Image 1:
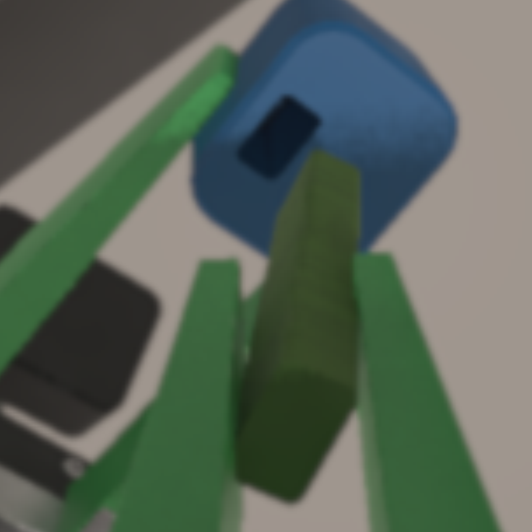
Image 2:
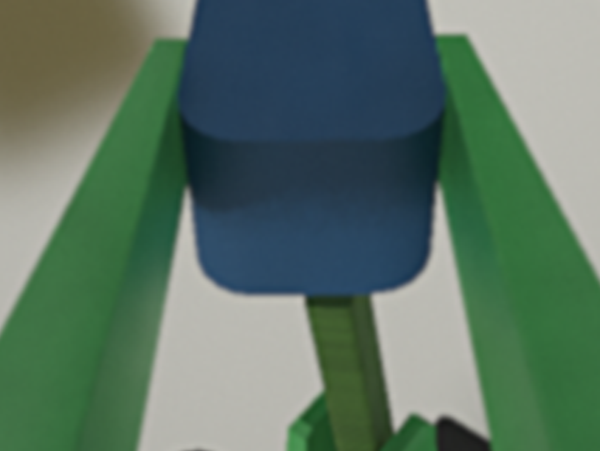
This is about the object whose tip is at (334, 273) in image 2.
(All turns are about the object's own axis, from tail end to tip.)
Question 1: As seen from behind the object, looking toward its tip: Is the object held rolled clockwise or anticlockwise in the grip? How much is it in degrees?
clockwise, 28°
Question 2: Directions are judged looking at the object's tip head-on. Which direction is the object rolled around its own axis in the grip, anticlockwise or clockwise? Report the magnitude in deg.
anticlockwise, 28°
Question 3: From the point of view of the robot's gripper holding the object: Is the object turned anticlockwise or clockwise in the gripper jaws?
clockwise
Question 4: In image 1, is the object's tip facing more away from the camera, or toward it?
away
